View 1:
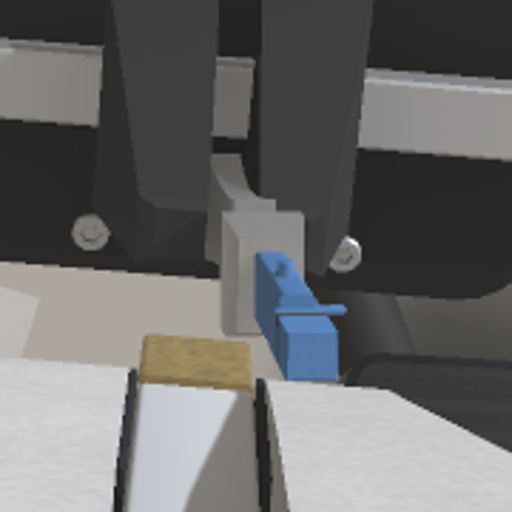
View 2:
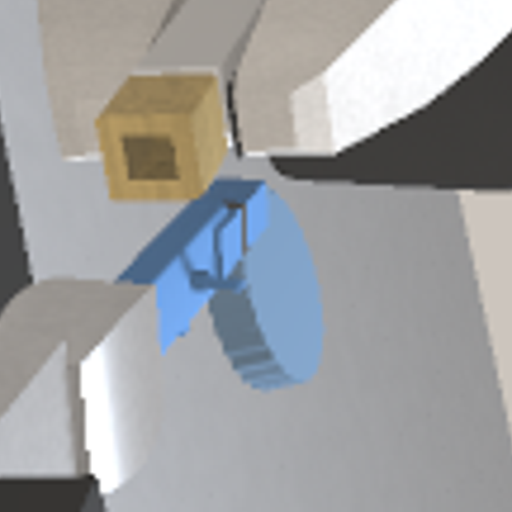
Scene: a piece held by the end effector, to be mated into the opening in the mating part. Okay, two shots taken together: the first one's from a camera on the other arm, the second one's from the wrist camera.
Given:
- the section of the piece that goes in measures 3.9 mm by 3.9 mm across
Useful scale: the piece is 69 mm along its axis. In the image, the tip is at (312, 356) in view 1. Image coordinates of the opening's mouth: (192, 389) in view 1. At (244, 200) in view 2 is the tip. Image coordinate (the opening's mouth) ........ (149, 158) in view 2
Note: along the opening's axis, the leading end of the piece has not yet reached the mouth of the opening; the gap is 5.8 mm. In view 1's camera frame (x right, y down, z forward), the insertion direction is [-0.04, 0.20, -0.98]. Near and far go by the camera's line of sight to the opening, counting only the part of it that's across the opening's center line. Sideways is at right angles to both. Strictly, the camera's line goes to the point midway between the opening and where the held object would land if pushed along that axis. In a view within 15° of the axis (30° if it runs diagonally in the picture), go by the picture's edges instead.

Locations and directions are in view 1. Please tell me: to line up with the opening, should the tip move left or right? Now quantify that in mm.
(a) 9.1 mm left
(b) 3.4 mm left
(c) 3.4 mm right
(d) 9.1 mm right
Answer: a

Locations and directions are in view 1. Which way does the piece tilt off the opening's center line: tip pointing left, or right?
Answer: Right

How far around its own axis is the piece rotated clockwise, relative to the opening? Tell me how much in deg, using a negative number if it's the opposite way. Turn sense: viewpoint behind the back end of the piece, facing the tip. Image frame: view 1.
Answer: 4

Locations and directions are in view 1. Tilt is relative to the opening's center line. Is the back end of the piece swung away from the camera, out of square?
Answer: Yes

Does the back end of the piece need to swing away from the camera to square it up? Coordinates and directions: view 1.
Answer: No

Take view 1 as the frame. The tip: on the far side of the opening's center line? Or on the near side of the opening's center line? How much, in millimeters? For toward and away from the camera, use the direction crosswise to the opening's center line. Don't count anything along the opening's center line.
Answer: 0.0 mm
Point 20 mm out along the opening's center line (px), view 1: (195, 307)
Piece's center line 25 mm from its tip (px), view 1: (271, 288)
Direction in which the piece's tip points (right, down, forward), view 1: [0.06, 0.12, -0.99]
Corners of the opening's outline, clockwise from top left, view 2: (120, 136), (170, 135), (178, 180), (129, 181)
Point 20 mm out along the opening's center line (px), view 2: (74, 273)
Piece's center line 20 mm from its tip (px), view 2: (151, 303)
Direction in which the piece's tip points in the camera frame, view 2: [0.07, -0.36, 0.93]
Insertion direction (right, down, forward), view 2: [-0.02, -0.44, 0.90]
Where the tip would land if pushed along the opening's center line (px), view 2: (259, 170)
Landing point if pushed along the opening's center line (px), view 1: (316, 382)

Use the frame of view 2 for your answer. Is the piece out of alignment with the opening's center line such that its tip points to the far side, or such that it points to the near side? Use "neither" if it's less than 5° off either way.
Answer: neither
